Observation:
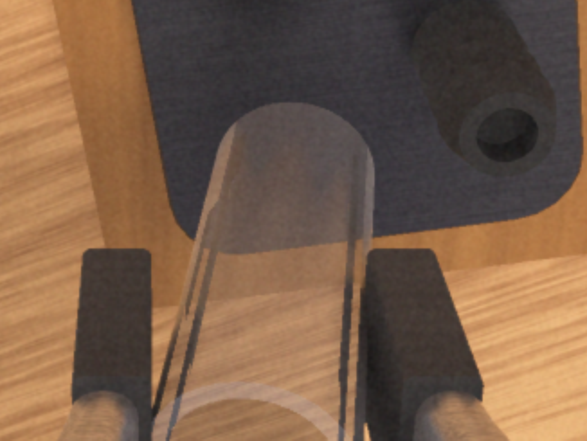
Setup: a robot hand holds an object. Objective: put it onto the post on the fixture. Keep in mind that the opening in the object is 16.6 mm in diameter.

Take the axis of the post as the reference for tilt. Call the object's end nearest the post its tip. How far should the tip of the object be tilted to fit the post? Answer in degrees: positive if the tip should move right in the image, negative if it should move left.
-9.0°

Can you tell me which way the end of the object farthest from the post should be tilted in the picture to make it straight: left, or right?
Right

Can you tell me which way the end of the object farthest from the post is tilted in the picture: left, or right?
Left

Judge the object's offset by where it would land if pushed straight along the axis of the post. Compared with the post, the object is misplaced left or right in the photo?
Left
